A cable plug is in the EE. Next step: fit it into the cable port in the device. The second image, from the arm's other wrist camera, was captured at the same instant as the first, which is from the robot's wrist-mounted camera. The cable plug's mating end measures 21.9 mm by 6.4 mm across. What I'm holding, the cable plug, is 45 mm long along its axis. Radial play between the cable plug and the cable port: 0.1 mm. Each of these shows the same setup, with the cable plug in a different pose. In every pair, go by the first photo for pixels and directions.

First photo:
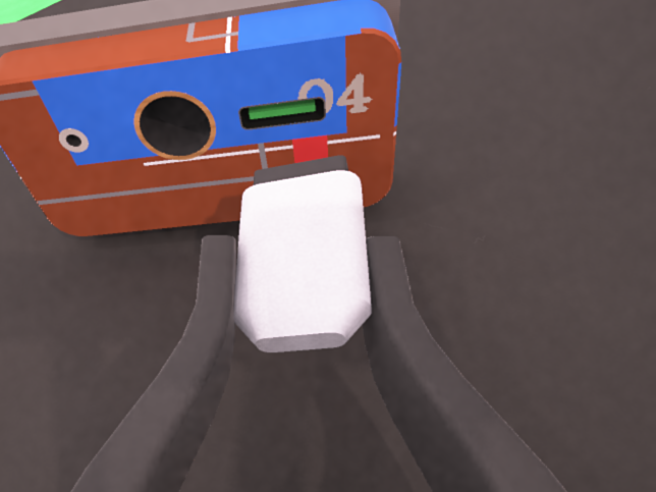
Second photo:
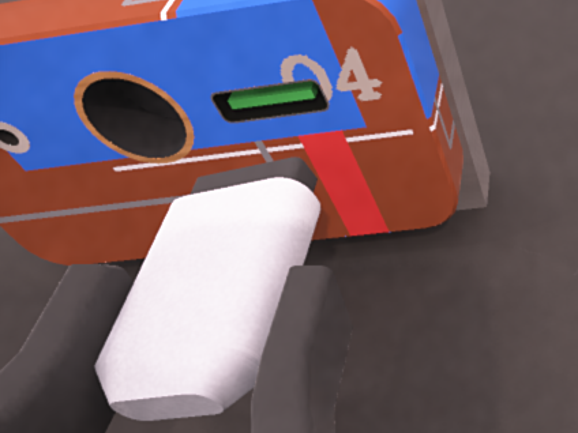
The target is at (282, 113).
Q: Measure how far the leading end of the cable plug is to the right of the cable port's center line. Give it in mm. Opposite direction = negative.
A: 3.8

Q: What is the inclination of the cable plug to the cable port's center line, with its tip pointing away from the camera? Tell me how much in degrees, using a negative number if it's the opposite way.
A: -4

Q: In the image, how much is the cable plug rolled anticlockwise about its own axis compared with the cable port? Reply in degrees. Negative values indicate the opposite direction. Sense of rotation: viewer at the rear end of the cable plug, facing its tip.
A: 8

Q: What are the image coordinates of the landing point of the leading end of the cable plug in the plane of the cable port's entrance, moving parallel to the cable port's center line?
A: (296, 112)

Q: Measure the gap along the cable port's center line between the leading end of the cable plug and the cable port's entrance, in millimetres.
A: 23.5 mm

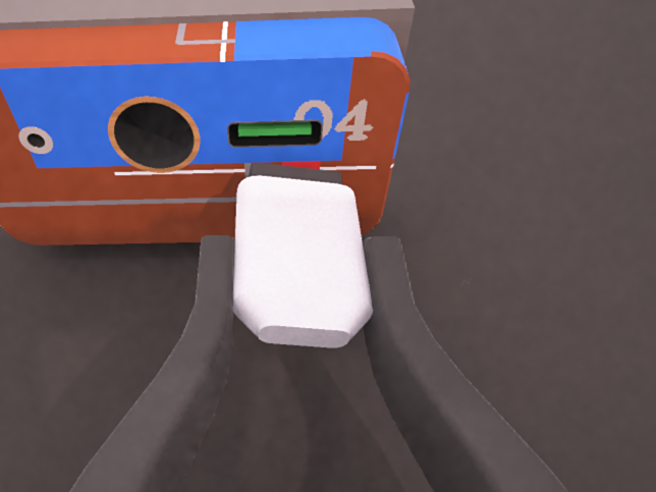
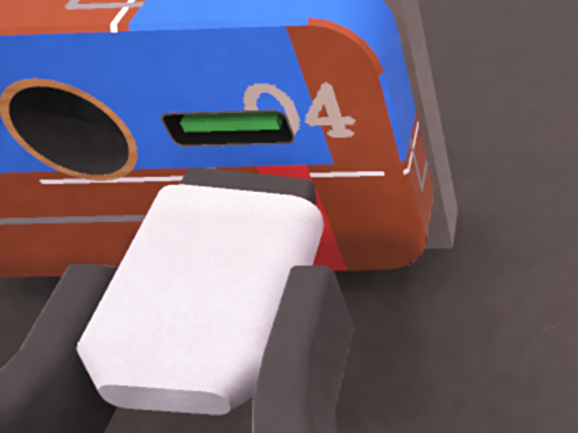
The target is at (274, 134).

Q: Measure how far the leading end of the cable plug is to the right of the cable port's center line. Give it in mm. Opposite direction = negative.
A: 4.3

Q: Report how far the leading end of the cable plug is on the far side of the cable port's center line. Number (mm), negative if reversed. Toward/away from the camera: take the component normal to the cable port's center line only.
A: 6.4

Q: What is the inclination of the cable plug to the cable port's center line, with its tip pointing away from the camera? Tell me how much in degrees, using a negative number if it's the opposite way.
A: 0

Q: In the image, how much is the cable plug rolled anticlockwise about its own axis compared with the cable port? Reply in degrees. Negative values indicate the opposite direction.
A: -10

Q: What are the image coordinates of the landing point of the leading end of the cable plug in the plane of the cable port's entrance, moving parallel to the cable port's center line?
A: (293, 154)

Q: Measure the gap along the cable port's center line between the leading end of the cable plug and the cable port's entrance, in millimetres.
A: 8.5 mm

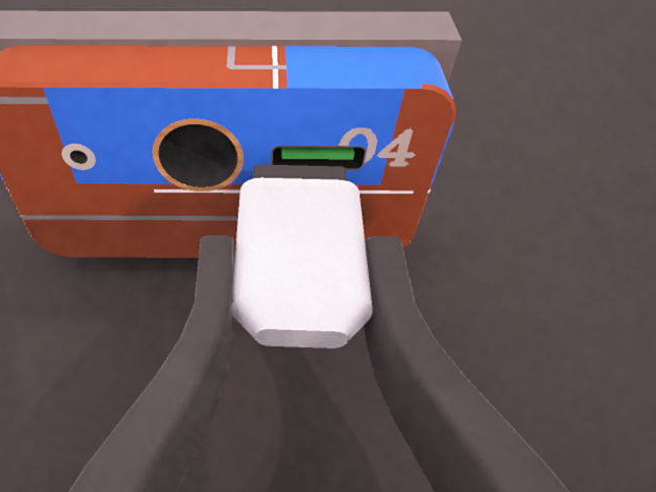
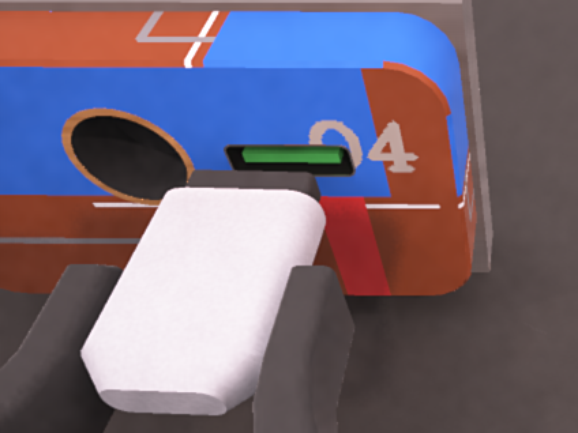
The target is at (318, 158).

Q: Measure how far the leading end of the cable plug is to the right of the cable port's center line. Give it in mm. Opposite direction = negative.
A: -4.9

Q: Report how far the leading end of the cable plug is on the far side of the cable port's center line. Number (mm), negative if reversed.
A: 0.2

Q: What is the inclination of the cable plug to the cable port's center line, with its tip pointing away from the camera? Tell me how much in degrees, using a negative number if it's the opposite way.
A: -1

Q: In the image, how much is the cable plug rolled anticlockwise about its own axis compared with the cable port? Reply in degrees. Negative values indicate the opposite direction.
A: 0

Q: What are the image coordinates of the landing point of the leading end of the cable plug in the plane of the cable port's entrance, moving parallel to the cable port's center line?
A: (297, 160)

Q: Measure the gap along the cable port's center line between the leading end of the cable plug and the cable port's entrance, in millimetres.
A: 5.2 mm

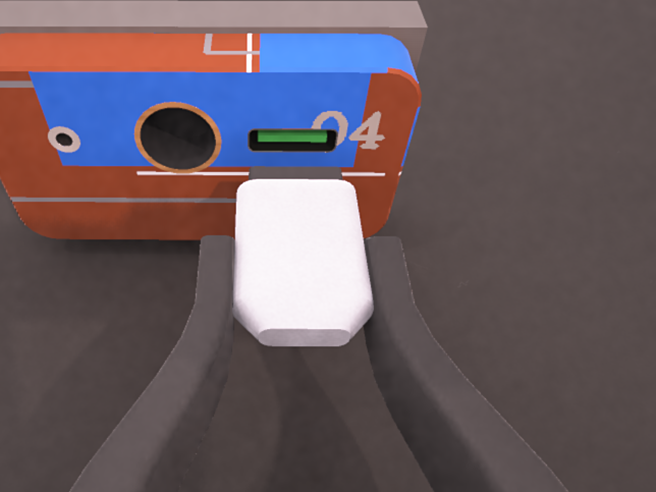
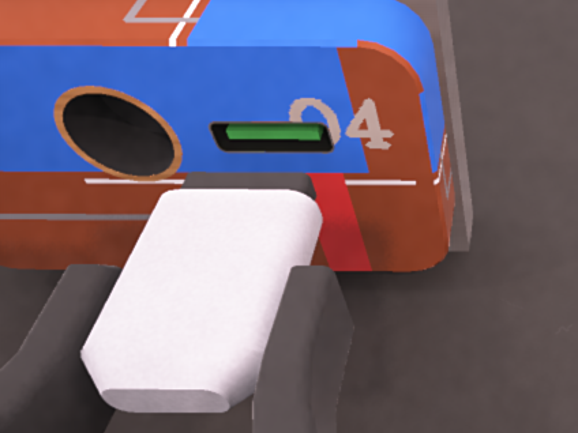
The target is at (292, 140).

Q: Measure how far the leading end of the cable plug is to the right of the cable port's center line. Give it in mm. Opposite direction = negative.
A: 0.0

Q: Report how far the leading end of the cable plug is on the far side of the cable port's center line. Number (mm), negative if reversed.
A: 0.0

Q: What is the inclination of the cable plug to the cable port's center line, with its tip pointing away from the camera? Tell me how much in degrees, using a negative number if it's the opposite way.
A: 0

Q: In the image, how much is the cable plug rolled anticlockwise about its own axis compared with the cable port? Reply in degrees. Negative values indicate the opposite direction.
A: 0

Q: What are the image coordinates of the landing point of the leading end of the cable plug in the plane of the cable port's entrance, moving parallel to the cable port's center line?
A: (292, 140)

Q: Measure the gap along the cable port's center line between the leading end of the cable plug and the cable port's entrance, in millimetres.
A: 13.6 mm

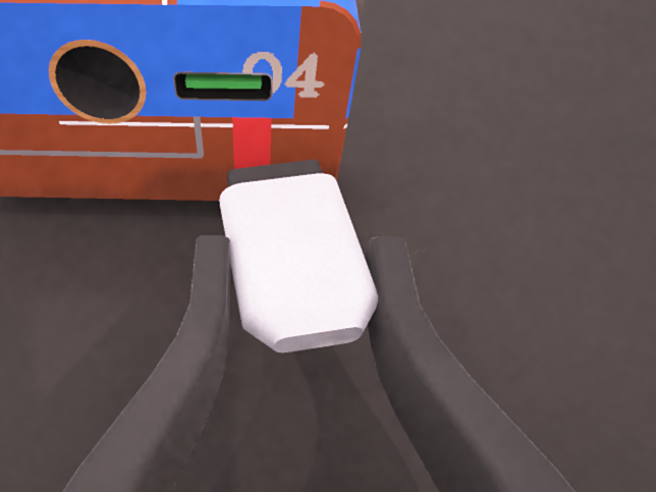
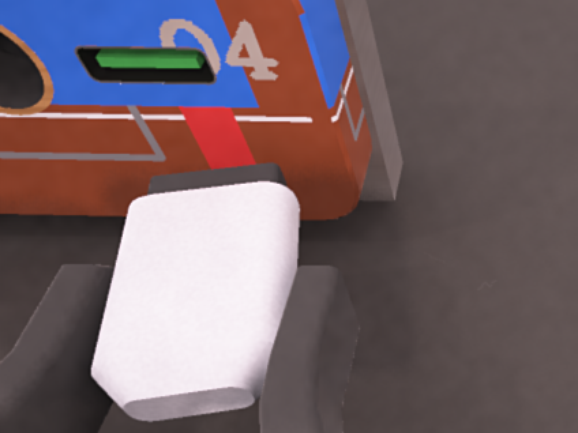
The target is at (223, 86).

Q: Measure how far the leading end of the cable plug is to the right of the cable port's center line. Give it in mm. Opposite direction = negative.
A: 12.7

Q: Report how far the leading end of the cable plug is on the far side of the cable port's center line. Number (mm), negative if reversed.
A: 12.8

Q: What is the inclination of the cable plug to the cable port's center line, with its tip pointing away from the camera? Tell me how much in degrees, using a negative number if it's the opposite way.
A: 0

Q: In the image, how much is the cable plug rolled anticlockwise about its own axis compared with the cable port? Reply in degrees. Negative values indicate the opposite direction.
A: 0

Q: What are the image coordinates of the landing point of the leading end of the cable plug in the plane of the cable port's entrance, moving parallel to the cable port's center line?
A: (273, 134)

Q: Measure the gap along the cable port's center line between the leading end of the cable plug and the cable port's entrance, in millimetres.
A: 14.3 mm
